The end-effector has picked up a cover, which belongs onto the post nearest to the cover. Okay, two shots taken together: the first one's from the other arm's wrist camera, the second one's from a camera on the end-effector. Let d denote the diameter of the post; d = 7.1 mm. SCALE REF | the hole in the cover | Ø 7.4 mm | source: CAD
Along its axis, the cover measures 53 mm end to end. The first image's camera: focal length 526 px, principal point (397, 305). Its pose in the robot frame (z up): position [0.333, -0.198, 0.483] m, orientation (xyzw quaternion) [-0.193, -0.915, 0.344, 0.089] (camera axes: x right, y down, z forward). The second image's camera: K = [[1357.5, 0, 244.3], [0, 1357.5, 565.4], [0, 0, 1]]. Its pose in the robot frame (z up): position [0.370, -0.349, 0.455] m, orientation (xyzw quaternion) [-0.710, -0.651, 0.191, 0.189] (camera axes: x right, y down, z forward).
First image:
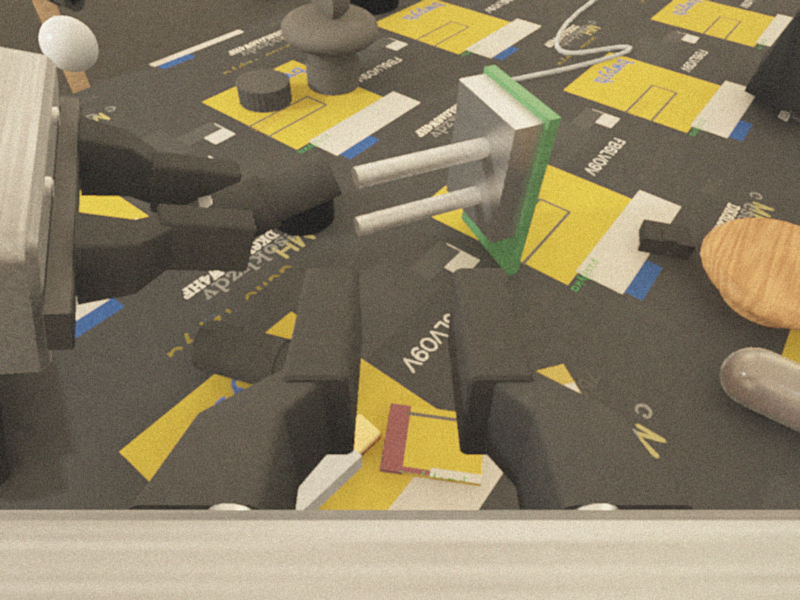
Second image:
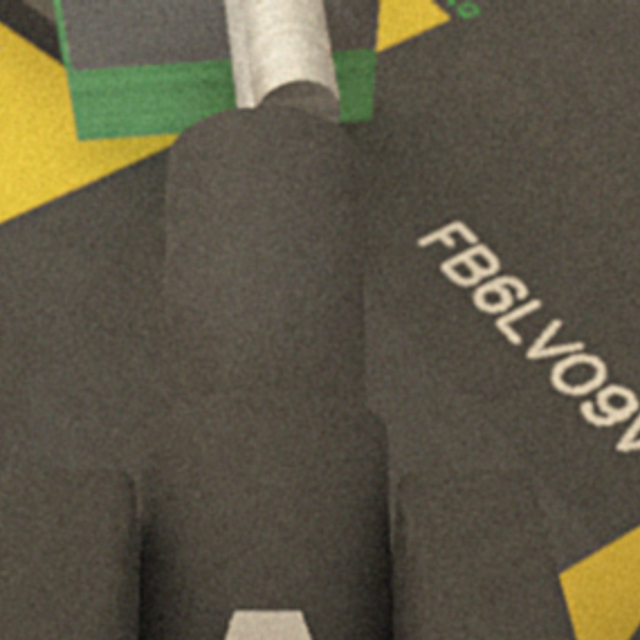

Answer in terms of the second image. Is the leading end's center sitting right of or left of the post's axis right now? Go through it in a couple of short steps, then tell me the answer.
Leading end at (263, 160), post at (297, 115)
Gap along the axis ≈ 6.8 mm
Pushed straight on, it lands at (256, 102)
Its miss has a component of 39.0 px left
Scale that way ≈ 12.14 px/mm
Offset = 39.0 / 12.14 = 3.2 mm
=> left
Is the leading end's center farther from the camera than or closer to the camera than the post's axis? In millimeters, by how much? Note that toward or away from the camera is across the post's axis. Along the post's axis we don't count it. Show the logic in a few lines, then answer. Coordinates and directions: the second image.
The second image: leading end at (263, 160), post at (297, 115)
The first image: leading end at (332, 172), post at (355, 177)
Let g be the gap along the axis, d the offset away from the second image's camera, and s the offset to the right in the second image
s ≈ -3.2 mm
In the second image it looks 2.9 mm out along the axis: 0.65 g + 0.76 d + 0.02 s = 2.9
In the first image it looks 7.0 mm out along the axis: 0.96 g + 0.15 d - 0.25 s = 7.0
Solving: g = 6.8 mm, d = -1.9 mm
=> closer, 1.9 mm
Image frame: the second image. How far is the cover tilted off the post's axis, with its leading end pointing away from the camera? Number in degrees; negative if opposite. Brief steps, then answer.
If it were straight, the cover would be seen about 42° from end-on
It's seen about 58° from end-on
Its tail end leans 58 - 42 = 16° farther from the camera, so its leading end points closer to the camera
=> -16
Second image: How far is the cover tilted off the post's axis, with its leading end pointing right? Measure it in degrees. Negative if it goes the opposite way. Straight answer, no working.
6
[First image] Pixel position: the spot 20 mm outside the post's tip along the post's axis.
(298, 191)
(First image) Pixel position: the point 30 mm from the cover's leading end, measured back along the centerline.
(250, 208)
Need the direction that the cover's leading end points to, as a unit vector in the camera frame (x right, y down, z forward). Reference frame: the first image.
[0.91, -0.41, 0.03]
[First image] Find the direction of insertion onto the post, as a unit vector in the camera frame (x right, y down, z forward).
[0.91, -0.29, 0.30]
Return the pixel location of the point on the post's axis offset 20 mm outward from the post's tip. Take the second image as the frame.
(324, 295)
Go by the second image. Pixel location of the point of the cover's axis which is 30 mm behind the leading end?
(265, 521)
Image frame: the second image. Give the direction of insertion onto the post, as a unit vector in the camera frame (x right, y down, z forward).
[-0.08, -0.85, 0.52]
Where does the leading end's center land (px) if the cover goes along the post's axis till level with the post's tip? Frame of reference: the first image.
(351, 168)
